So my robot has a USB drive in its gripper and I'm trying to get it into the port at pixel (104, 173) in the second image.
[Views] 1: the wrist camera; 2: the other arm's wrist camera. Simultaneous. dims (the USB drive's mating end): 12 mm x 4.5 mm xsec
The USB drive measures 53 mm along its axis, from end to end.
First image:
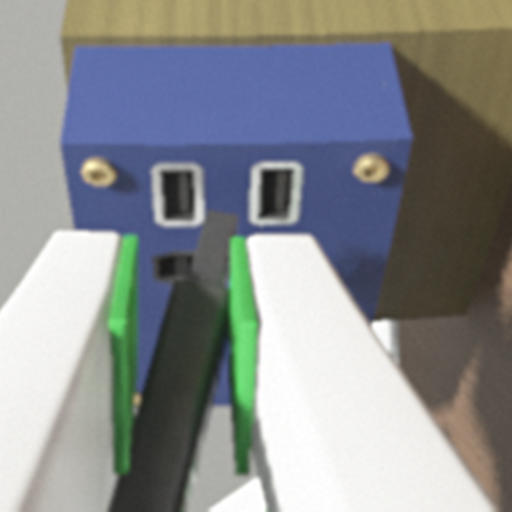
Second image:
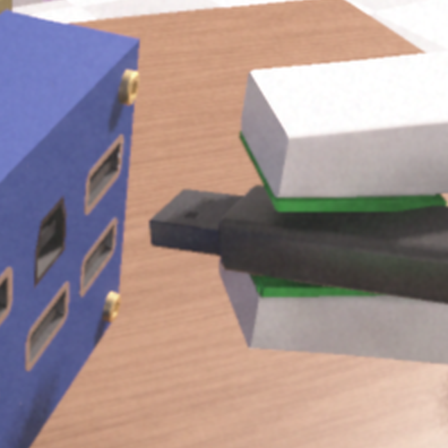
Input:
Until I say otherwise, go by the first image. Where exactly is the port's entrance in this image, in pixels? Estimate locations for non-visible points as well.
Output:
(178, 195)

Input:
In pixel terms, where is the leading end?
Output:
(221, 231)

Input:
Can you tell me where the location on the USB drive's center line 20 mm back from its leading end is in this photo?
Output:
(190, 353)

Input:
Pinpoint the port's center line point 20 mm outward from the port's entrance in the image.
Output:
(175, 301)

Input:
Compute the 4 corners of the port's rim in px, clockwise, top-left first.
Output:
(159, 169), (194, 168), (195, 220), (163, 220)

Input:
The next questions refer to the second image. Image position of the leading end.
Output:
(167, 216)

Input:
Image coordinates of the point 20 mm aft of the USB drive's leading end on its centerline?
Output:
(289, 232)

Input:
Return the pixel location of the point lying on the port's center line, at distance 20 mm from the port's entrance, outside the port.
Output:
(231, 206)

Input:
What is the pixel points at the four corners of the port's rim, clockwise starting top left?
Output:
(120, 140), (118, 170), (87, 208), (89, 177)

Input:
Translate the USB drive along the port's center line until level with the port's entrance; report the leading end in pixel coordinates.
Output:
(109, 201)

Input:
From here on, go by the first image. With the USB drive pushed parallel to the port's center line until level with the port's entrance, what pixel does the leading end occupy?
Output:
(220, 182)

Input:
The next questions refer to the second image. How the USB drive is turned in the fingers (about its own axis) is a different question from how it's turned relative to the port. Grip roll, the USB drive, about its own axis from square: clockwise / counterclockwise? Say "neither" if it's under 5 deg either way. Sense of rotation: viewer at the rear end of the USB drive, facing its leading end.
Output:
neither

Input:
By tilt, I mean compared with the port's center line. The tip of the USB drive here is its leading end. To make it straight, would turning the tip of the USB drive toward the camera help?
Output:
Yes

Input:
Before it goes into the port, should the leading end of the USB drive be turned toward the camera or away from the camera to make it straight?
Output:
toward

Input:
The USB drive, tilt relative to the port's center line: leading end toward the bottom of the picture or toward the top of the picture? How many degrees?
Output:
6 deg down

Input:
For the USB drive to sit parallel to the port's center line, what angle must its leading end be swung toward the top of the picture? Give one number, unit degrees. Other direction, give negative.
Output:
6

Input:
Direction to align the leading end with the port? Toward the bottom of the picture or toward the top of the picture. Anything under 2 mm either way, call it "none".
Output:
up

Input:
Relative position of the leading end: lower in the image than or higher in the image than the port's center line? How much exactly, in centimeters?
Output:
0.39 cm lower

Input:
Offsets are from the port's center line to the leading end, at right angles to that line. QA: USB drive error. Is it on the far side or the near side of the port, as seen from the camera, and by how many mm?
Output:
Far side, 6.1 mm

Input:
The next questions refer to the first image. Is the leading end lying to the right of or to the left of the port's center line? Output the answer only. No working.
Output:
right

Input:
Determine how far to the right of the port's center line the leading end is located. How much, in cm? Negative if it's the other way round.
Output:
0.65
